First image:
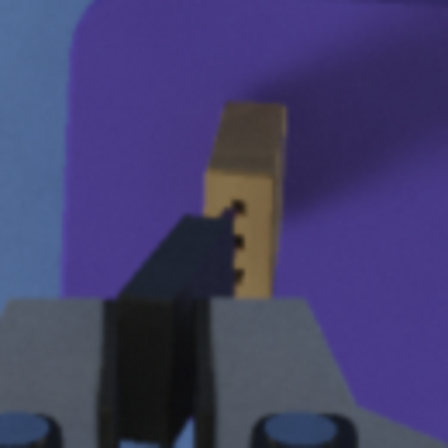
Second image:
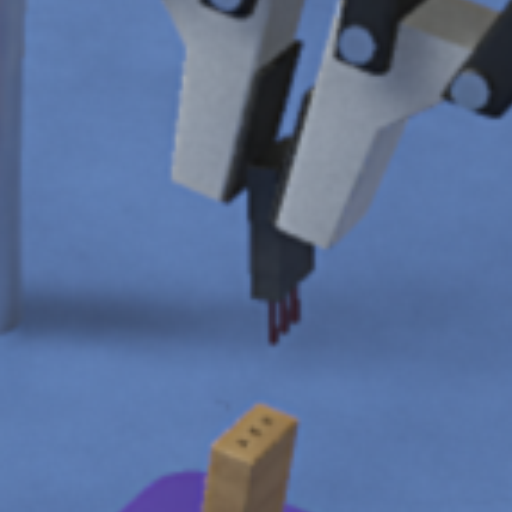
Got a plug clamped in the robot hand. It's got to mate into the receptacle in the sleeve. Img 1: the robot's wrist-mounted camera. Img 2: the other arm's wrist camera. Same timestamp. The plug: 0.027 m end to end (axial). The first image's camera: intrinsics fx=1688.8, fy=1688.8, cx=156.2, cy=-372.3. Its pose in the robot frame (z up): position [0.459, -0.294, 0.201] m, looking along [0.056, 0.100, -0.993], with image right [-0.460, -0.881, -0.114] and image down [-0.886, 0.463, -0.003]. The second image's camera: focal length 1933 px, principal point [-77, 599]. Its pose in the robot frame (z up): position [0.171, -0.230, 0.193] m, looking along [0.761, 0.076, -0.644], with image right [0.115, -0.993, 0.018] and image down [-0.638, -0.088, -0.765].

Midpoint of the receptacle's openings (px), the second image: [255, 431]
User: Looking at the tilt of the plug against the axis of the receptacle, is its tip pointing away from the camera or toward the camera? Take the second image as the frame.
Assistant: Toward
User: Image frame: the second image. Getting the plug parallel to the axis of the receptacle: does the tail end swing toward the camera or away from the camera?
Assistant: Toward
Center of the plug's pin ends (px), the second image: [284, 332]
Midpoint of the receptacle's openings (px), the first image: [238, 242]
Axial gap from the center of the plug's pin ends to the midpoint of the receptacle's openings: 15 mm
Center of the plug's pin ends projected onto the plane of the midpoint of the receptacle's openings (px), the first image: [240, 198]
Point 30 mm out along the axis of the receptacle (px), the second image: [284, 250]
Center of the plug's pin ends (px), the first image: [230, 251]
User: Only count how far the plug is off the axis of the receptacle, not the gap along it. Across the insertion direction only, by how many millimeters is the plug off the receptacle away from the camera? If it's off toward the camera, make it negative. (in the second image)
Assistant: +4 mm
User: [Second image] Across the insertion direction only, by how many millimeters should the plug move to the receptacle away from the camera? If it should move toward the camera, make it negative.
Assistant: -4 mm
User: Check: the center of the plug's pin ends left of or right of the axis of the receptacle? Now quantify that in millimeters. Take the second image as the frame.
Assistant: Right, 2 mm
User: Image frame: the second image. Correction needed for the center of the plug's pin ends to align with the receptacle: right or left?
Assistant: Left
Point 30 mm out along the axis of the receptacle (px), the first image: [214, 370]
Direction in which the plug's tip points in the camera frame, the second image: [0.13, 0.82, 0.56]
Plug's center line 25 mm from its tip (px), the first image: [152, 360]
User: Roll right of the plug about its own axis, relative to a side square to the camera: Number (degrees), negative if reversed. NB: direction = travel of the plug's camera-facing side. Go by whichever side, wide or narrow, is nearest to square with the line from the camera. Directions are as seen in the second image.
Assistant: -26
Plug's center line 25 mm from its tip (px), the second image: [280, 167]
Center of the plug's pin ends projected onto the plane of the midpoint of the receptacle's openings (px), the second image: [270, 417]
